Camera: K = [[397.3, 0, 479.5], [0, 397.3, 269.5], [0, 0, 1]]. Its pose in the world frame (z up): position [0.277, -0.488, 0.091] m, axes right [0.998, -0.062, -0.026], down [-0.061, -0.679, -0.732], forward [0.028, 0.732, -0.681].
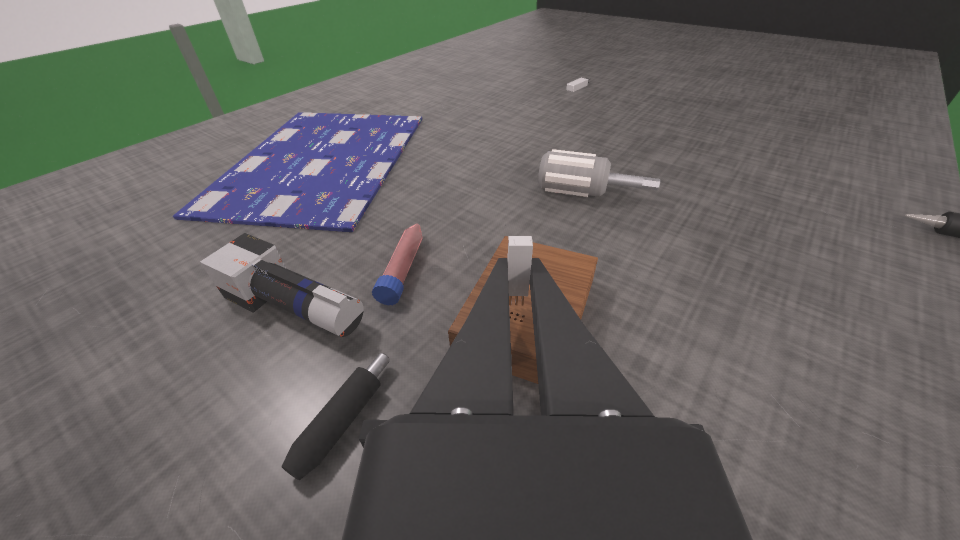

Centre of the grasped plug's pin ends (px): (516, 302)
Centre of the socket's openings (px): (516, 316)
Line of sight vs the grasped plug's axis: 45°
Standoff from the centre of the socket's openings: 3.8 mm
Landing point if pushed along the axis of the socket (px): (515, 308)
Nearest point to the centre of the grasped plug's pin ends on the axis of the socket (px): (516, 310)
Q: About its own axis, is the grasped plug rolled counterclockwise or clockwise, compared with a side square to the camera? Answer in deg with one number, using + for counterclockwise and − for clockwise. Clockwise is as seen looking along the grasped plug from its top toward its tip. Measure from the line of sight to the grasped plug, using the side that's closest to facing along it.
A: 5
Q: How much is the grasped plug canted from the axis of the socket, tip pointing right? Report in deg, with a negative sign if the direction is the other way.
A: -1
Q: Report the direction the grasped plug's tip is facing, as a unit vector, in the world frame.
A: [-0.02, -0.04, -1.00]
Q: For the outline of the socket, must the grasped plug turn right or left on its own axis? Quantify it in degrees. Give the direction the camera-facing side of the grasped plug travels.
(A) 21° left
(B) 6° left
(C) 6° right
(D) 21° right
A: A
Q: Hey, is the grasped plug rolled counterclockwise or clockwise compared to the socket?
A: Counterclockwise
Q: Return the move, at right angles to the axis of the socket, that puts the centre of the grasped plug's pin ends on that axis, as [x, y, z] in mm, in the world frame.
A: [-0.3, -4.4, 0.0]
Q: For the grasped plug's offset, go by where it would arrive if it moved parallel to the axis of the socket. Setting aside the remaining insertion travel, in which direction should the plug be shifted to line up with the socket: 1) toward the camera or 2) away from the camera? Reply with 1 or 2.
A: 1
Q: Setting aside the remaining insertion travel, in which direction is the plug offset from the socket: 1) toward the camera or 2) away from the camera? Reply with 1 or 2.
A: 2
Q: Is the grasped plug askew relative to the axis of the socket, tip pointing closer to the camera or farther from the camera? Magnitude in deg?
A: 3° closer
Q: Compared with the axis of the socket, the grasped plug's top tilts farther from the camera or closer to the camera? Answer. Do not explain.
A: Farther
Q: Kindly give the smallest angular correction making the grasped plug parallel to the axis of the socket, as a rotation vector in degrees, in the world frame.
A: [2, -1, 0]
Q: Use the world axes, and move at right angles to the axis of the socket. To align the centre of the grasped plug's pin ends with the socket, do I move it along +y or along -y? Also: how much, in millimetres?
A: 4.4 mm -y
